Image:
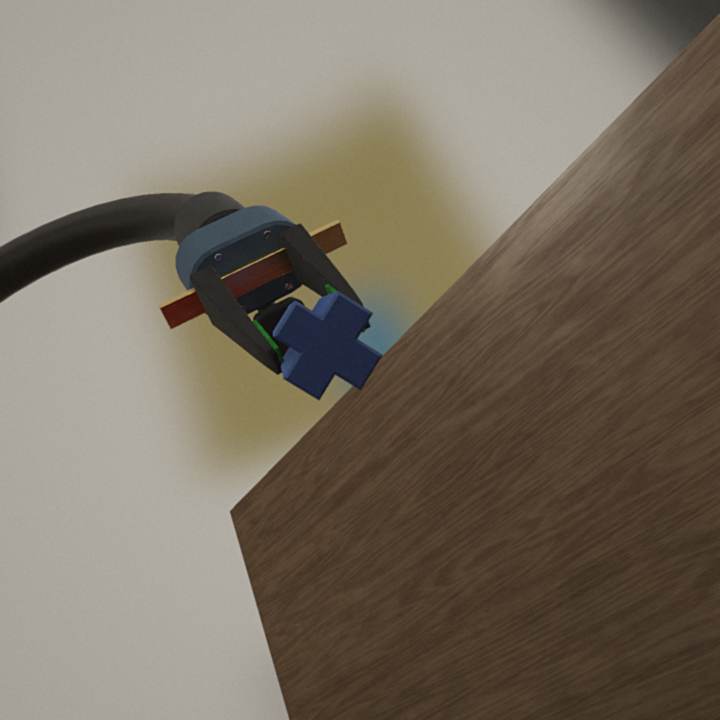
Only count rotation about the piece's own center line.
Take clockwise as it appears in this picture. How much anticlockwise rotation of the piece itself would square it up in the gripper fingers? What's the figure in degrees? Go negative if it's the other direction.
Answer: -31.6
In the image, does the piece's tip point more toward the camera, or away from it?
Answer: Toward
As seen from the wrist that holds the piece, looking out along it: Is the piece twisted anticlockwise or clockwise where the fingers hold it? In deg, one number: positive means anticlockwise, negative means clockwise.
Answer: -31.6
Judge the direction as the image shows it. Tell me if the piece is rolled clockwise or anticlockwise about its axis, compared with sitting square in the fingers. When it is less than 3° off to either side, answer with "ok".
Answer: Anticlockwise
